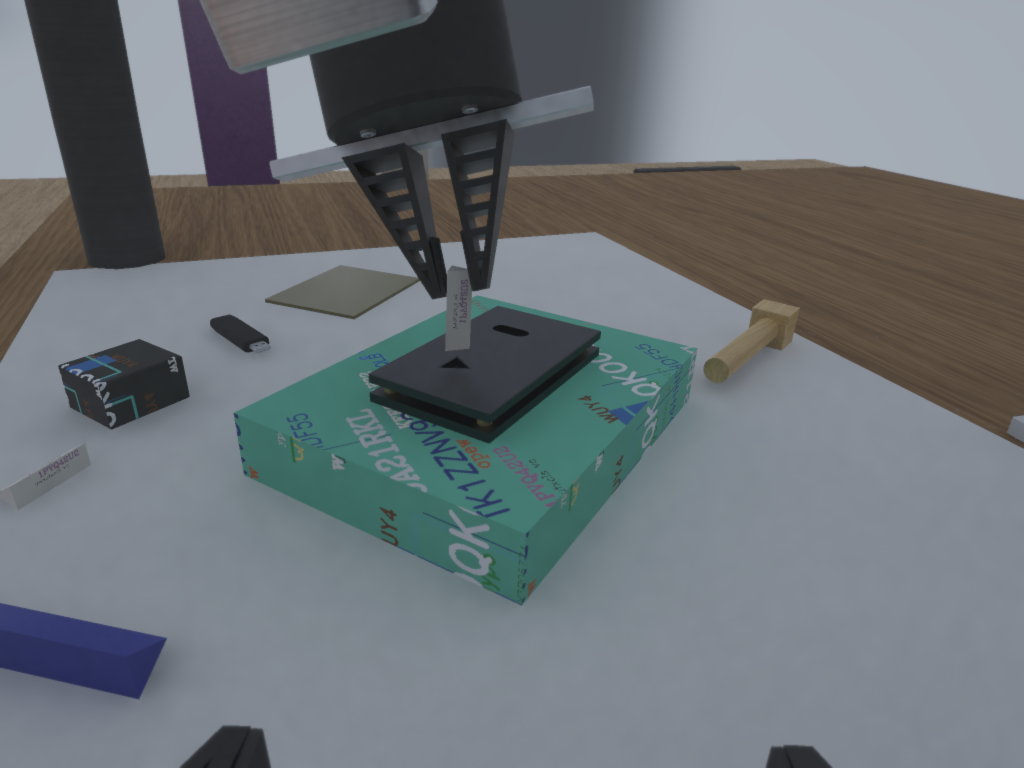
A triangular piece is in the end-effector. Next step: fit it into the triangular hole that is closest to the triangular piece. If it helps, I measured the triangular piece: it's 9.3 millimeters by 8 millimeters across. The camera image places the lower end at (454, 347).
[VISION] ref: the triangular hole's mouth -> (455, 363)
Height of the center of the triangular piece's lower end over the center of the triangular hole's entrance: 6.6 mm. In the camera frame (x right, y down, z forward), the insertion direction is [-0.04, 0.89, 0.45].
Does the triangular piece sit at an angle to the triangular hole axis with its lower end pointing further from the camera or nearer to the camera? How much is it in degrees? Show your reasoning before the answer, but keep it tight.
Lower end at (454, 347)
20 mm back along its center line: (456, 293)
If it were straight, that would be at (454, 294)
The difference has a component of 1.5 px further from the camera
At about 0.96 px/mm, that's 1.5 / 0.96 = 1.6 mm
Its tail end leans asin(1.6 / 20) = 5° that way, so its lower end points nearer to the camera
So: nearer, 5°
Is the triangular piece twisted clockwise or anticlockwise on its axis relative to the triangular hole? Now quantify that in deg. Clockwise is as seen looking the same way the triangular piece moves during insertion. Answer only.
anticlockwise, 26°
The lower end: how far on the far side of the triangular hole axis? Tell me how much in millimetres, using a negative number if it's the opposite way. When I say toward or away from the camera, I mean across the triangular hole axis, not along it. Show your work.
Lower end at (454, 347), triangular hole at (455, 363)
Gap along the axis ≈ 6.6 mm
Pushed straight in, it lands at (454, 364)
Its miss has a component of 0.2 px nearer to the camera
Scale that way ≈ 1.17 px/mm
Offset = 0.2 / 1.17 = 0.2 mm
So: -0.2
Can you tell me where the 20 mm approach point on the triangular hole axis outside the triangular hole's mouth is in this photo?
(455, 312)
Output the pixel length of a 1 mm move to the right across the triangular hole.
2.8
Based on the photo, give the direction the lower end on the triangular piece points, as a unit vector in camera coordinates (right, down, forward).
[-0.06, 0.92, 0.38]
